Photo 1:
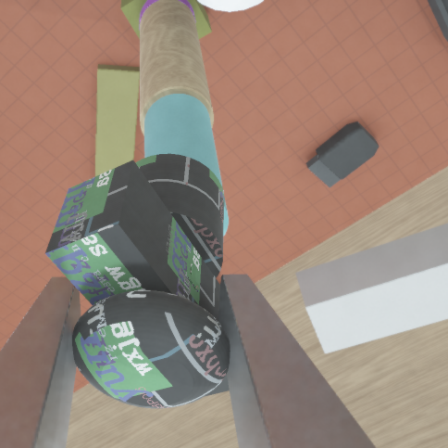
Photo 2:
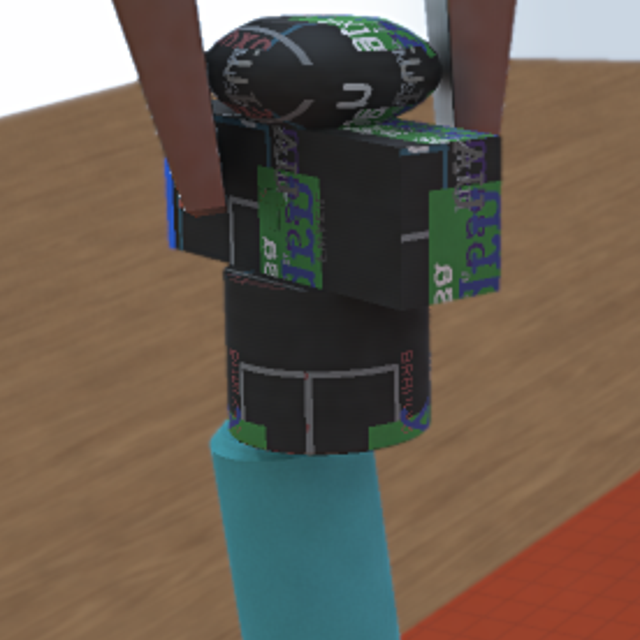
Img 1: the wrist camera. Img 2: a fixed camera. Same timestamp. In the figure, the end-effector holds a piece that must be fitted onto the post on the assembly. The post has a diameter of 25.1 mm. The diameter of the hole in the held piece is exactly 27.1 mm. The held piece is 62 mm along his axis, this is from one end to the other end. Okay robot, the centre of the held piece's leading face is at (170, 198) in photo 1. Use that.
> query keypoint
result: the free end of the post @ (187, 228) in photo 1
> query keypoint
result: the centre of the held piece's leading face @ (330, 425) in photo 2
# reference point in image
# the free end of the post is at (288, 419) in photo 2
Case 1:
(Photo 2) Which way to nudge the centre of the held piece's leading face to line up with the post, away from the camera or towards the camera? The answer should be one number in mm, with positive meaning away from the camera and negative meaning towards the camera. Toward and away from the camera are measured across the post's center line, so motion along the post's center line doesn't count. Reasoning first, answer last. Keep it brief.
Photo 2: leading end at (330, 425), post at (288, 419)
Photo 1: leading end at (170, 198), post at (187, 228)
Let g be the gap along the axis, d the offset away from photo 2's camera, and s the offset to the right in photo 2
s ≈ 6.2 mm
In photo 2 it looks -1.9 mm out along the axis: 0.94 g + 0.33 d = -1.9
In photo 1 it looks -8.9 mm out along the axis: 0.63 g + 0.77 d - 0.13 s = -8.9
Solving: g = 2.3 mm, d = -12.4 mm
Answer: +12.4
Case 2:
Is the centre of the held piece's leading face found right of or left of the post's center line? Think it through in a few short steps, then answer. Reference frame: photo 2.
Leading end at (330, 425), post at (288, 419)
Gap along the axis ≈ 2.4 mm
Pushed straight on, it lands at (333, 439)
Its miss has a component of 40.9 px right
Scale that way ≈ 6.56 px/mm
Offset = 40.9 / 6.56 = 6.2 mm
Answer: Right
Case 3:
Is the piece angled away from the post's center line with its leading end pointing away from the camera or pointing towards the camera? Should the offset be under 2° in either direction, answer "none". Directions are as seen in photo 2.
Towards
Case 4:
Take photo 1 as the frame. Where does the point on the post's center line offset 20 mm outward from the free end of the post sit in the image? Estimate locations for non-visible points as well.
(191, 273)
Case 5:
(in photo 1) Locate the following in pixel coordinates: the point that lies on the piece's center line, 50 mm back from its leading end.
(152, 336)
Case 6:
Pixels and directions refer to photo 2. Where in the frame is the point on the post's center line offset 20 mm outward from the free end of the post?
(270, 299)
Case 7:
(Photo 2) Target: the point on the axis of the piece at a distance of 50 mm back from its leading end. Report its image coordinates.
(323, 98)
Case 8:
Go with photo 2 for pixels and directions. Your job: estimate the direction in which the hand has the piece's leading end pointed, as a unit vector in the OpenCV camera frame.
[-0.02, 0.97, 0.22]
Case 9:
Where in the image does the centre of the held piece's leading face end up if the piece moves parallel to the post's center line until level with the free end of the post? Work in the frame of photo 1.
(169, 193)
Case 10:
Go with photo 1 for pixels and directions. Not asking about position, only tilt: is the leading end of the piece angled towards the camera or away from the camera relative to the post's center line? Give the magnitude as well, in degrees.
Towards, 1°
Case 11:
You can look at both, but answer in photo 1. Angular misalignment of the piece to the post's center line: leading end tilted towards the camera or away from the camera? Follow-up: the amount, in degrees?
Towards, 1°
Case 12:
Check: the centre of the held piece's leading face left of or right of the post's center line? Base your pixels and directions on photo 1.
Left
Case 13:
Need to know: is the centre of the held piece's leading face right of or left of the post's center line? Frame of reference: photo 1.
Left
